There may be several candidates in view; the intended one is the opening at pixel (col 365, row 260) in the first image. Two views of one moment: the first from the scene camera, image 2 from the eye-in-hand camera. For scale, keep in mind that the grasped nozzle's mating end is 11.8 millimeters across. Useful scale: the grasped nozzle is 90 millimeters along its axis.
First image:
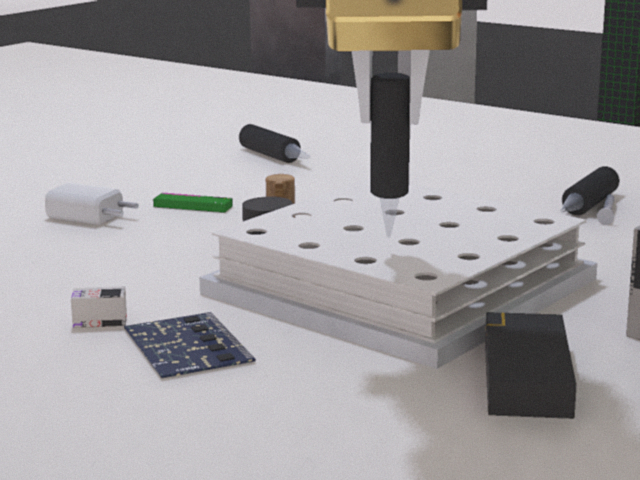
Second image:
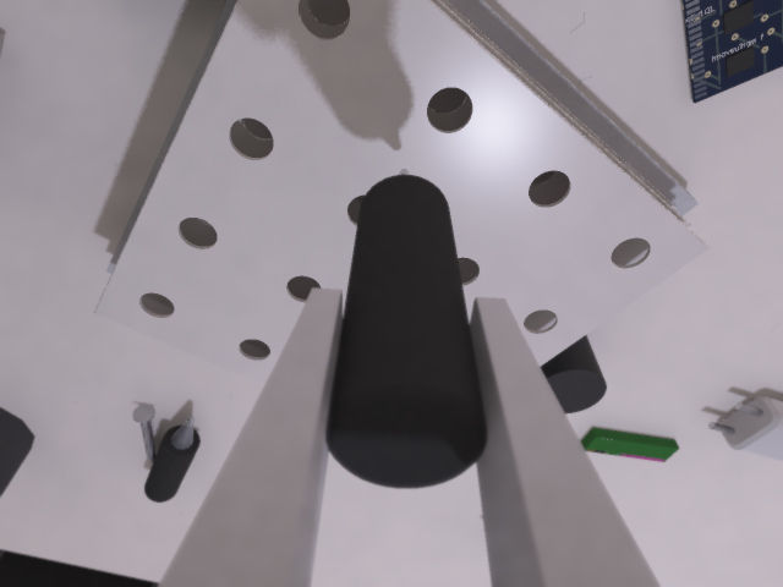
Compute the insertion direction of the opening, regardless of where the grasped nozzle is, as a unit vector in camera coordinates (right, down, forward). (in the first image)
[0.01, 0.95, 0.32]
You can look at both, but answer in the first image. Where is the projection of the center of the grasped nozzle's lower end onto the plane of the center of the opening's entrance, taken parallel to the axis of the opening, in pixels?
(388, 252)
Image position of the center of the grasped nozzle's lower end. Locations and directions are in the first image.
(388, 236)
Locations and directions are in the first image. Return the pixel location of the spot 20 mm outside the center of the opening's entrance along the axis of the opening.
(365, 225)
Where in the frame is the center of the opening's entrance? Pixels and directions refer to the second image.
(449, 110)
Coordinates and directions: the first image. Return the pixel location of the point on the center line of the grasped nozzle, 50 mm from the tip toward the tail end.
(390, 149)
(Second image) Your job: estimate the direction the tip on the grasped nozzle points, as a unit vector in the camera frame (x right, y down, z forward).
[0.02, -0.59, 0.80]
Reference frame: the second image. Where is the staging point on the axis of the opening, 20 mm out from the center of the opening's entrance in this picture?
(456, 141)
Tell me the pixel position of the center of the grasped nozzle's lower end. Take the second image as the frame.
(404, 172)
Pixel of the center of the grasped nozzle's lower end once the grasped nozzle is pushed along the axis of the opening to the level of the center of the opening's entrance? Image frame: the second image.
(403, 158)
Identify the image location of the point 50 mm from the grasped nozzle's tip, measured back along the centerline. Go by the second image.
(404, 274)
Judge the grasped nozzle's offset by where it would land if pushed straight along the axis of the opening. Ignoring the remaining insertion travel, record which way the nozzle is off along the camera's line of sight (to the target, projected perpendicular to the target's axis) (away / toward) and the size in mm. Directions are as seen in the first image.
Away, 13.5 mm
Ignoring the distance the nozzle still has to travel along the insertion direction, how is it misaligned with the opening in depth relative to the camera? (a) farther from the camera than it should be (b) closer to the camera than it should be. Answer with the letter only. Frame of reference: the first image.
a
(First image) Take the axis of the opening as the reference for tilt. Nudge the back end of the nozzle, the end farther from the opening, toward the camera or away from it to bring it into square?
Away from it
